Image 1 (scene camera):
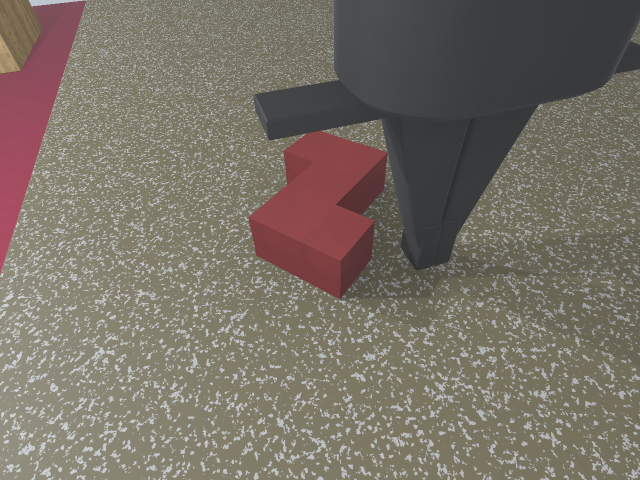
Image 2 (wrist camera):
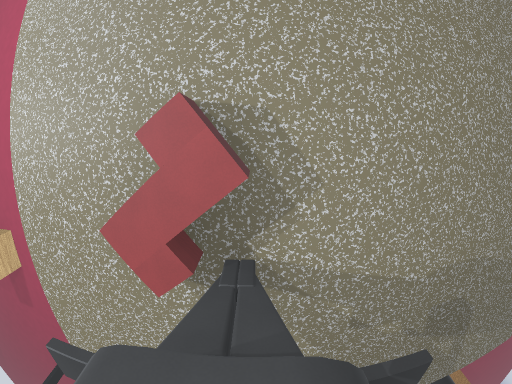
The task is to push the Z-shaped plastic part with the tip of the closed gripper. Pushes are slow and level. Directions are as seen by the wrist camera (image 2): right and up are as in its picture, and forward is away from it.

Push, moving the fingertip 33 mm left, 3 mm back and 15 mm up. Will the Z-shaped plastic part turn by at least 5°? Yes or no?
Yes
